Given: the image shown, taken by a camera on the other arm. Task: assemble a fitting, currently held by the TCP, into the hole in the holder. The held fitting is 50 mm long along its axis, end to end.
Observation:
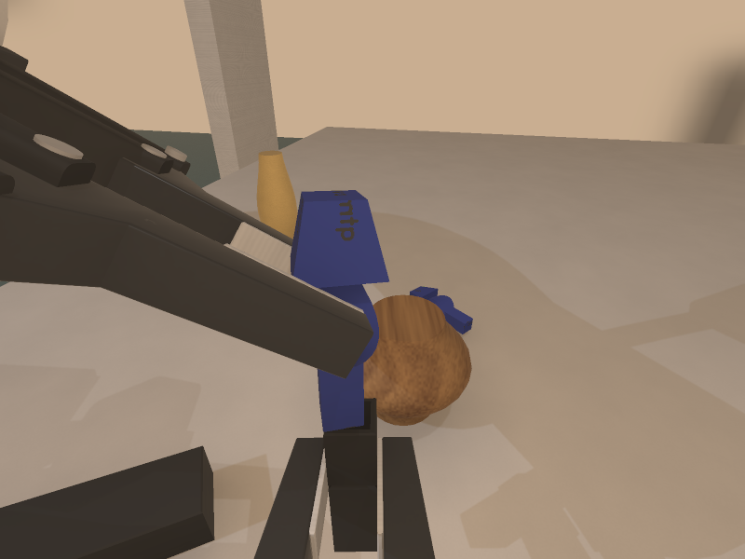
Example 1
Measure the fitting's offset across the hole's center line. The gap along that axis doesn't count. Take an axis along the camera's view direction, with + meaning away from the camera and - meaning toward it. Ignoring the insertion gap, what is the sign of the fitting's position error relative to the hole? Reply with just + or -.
-
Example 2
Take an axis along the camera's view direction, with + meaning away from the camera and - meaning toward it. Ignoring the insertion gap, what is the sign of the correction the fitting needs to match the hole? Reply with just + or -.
+
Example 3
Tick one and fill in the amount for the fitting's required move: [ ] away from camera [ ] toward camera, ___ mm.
Away from camera, 4.0 mm
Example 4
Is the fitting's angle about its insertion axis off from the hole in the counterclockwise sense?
Yes.
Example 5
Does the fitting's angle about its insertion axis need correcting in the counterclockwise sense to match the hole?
No.
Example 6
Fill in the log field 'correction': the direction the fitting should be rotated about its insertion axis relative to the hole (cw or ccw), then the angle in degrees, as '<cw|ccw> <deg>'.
cw 13
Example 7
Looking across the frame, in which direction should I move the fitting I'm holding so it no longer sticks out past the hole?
To the right.
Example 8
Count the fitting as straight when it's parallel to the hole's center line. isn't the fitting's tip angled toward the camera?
yes
